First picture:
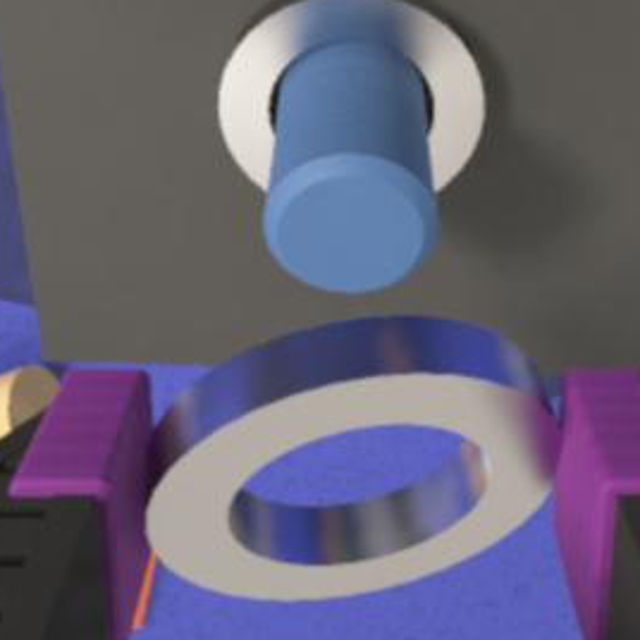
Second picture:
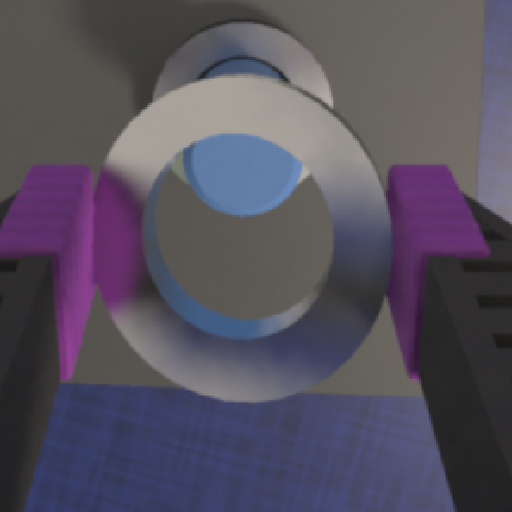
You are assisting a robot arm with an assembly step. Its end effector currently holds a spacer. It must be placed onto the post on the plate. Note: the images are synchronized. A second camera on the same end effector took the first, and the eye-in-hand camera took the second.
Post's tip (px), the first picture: (350, 235)
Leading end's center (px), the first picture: (350, 439)
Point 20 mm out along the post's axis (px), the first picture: (349, 348)
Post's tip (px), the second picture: (243, 159)
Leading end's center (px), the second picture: (243, 221)
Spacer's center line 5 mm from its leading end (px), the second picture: (237, 230)
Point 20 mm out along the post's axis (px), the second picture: (243, 203)
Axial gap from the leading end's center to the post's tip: 31.0 mm
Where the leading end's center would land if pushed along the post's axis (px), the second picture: (242, 149)
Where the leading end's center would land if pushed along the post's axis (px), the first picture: (351, 247)
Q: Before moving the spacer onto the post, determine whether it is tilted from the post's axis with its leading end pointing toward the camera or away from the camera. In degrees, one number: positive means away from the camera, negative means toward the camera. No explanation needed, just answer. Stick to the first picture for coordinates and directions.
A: -10
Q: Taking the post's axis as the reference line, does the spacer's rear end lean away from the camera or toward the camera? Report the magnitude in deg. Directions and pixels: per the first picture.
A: Away, 10 deg
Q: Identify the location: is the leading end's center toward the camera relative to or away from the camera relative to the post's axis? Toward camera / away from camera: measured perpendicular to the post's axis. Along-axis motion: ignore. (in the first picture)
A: Away
